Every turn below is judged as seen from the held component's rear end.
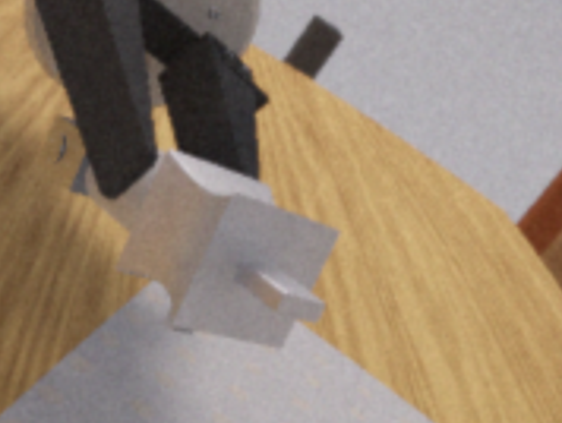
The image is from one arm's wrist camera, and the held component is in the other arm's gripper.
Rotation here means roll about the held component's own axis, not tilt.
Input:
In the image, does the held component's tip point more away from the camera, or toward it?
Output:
Toward

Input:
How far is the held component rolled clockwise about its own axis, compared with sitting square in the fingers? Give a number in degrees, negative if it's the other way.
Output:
14.7

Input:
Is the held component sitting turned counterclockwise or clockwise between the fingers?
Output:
Clockwise
